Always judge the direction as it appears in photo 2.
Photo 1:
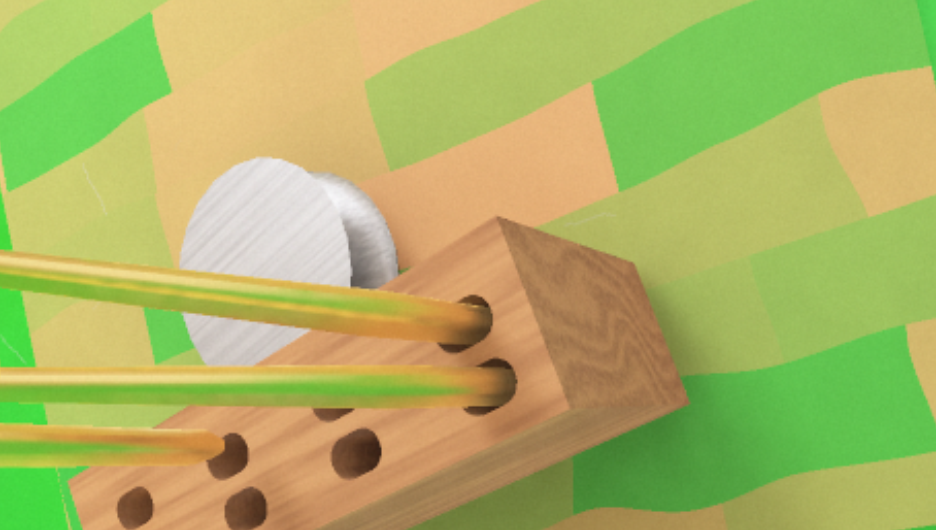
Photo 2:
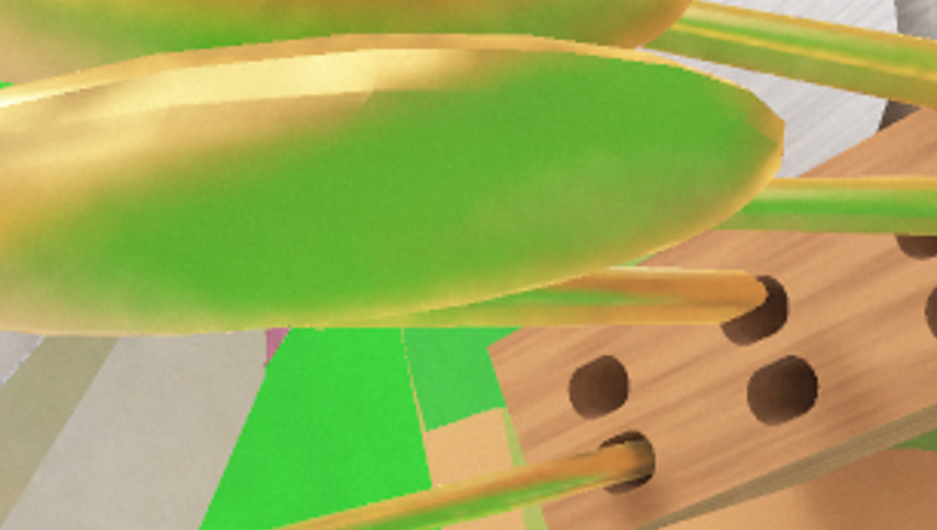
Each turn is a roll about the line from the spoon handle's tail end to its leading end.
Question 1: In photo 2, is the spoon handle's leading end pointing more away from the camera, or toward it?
away
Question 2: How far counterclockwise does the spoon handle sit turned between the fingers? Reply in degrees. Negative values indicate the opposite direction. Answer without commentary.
0
